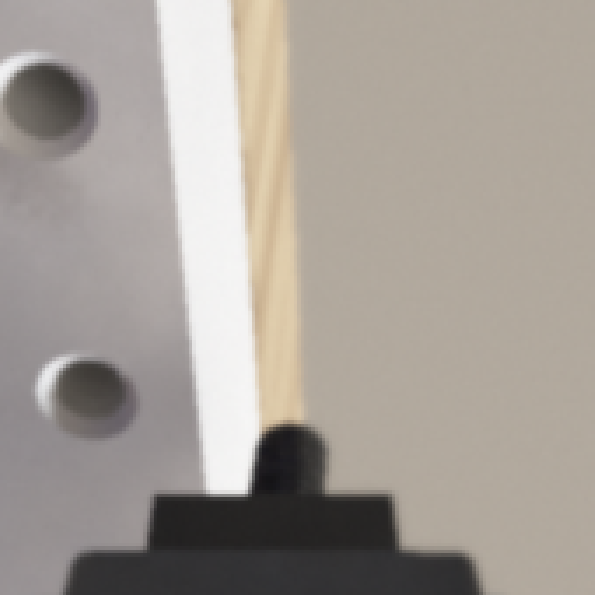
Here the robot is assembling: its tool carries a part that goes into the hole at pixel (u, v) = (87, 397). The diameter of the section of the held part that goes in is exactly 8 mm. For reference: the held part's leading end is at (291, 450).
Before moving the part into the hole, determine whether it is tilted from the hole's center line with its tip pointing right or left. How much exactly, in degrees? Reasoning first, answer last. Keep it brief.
Tip at (291, 450)
10 mm back along its center line: (283, 510)
If it were straight, that would be at (281, 510)
The difference has a component of 2.0 px right
At about 10.0 px/mm, that's 2.0 / 10.0 = 0.2 mm
Its rear end leans asin(0.2 / 10) = 1° that way, so its tip points left
=> Left, 1°
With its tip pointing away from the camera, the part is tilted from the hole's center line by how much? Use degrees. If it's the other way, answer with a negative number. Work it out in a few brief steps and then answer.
If it were straight, the part would be seen about 37° from end-on
It's seen about 37° from end-on
Its rear end leans 37 - 37 = 0°
=> 0
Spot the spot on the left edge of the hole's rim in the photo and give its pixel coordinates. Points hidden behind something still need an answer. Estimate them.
(51, 388)
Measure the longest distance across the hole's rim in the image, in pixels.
74 px
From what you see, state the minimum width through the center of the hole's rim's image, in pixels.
58 px
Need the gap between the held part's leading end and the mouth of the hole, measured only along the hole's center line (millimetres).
6.1 mm
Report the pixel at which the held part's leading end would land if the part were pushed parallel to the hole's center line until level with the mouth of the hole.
(297, 417)
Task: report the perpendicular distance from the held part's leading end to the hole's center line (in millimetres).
23.5 mm
